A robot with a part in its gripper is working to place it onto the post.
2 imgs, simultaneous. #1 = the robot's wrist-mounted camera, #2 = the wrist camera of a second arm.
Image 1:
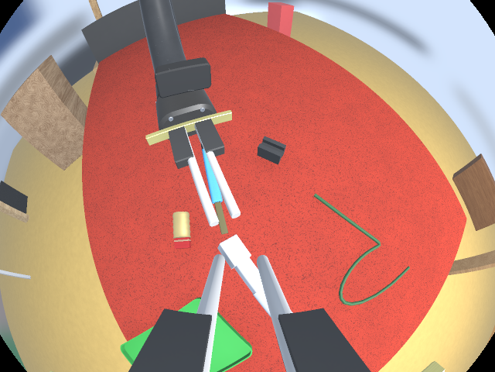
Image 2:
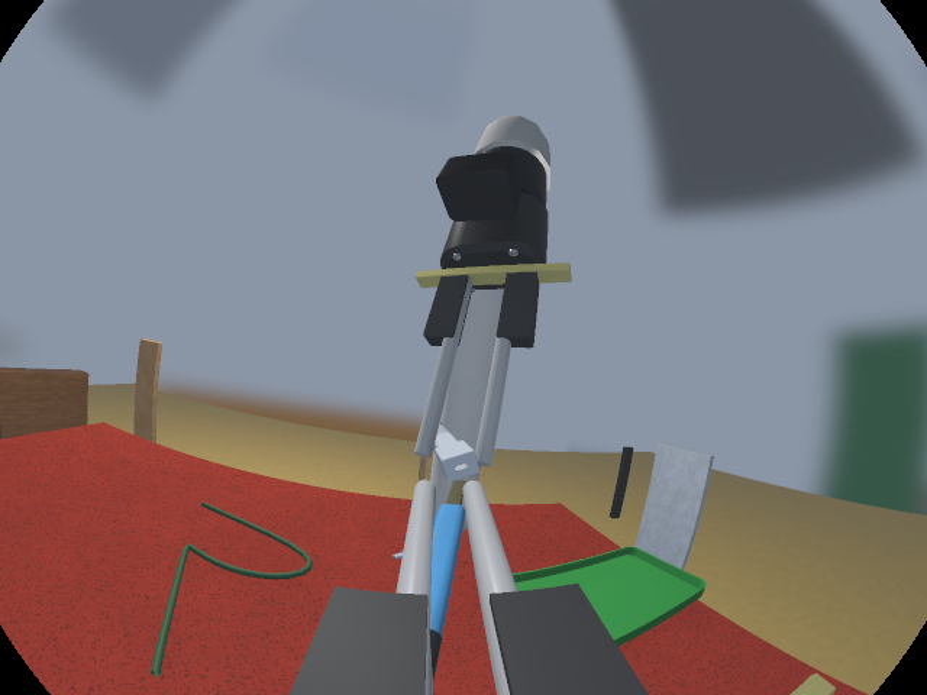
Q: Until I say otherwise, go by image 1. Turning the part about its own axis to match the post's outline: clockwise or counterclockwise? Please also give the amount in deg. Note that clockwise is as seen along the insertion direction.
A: 15.5° counterclockwise

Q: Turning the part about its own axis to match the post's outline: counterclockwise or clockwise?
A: counterclockwise

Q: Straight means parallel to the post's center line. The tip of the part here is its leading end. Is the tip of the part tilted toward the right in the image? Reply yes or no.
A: no

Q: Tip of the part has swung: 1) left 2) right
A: 1

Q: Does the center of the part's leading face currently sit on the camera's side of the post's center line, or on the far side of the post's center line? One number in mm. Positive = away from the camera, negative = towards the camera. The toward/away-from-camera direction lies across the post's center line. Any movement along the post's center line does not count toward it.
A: -4.0

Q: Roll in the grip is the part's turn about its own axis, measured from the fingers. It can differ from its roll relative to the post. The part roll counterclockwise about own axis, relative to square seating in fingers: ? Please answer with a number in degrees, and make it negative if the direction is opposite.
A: -15.9
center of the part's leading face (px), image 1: [226, 241]
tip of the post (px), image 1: [224, 233]
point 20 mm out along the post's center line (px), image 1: [231, 260]
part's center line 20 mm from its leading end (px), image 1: [243, 265]
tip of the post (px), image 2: [459, 481]
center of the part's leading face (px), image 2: [461, 466]
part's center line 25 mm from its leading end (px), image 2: [448, 450]
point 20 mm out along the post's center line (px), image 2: [463, 465]
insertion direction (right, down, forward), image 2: [-0.09, -0.03, -1.00]
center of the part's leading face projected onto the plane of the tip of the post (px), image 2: [460, 472]
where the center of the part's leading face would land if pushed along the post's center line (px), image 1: [224, 232]
